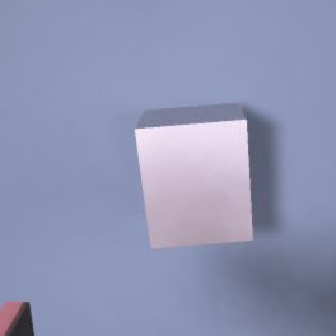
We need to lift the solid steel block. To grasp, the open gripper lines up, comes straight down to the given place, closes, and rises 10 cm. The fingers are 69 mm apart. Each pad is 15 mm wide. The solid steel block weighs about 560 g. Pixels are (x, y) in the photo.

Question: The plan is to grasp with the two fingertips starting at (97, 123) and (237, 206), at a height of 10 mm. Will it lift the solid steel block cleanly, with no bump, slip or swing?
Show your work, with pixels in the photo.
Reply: Way in: a finger hits the solid steel block at (251, 219).
Answer: No.
